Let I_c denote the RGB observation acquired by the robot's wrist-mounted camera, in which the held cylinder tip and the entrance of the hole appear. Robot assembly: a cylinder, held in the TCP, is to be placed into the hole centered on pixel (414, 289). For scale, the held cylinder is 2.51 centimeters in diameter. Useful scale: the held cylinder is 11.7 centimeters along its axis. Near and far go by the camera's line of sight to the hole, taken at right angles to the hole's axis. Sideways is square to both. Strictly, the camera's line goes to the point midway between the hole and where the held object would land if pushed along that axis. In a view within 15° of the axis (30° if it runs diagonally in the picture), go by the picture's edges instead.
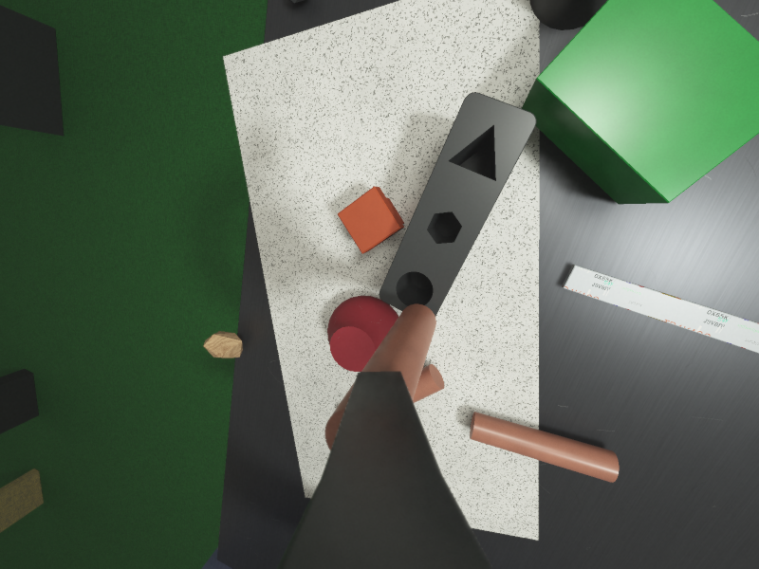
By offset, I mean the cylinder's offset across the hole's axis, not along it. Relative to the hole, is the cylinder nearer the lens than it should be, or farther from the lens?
Farther
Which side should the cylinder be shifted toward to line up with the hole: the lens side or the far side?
the lens side
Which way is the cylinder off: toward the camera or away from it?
Away from the camera, 15.8 mm.
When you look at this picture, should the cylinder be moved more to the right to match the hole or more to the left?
left
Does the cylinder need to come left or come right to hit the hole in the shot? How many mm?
Left, 13.0 mm
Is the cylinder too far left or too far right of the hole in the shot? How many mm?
Right, 13.0 mm
